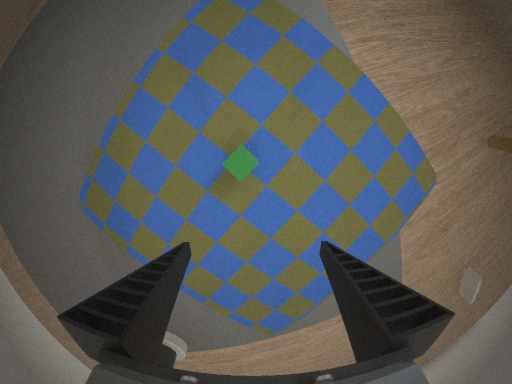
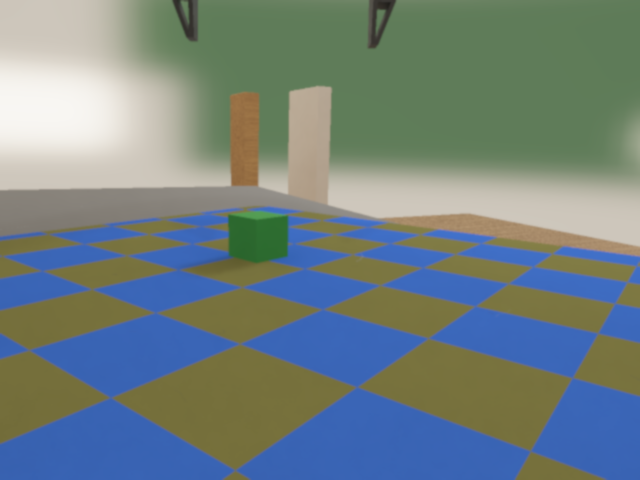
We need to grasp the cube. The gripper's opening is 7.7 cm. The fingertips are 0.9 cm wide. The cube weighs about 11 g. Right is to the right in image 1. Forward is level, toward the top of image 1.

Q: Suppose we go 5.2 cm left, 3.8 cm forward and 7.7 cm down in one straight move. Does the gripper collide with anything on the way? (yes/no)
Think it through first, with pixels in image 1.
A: Path of the gripper's tip: (255, 250) to (196, 162)
Height above the table: 10.6 cm to 2.9 cm
Nothing is in the way.
Answer: no
